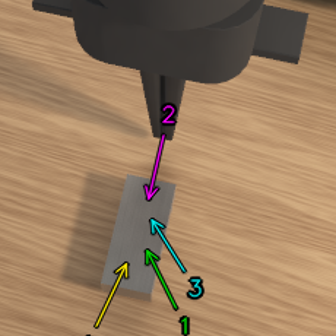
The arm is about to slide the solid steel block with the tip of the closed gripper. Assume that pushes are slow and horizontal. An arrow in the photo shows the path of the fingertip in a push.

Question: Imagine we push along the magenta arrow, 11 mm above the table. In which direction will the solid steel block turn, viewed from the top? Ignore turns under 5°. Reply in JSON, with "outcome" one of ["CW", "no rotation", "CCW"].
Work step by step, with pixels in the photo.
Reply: The push goes from (163, 134) to (148, 198).
In the photo, it goes mostly down.
The center of mass is at (139, 238).
The push's line passes through the center of mass.
Pushing down, through the center of mass, slides it with almost no turn.
Answer: {"outcome": "no rotation"}
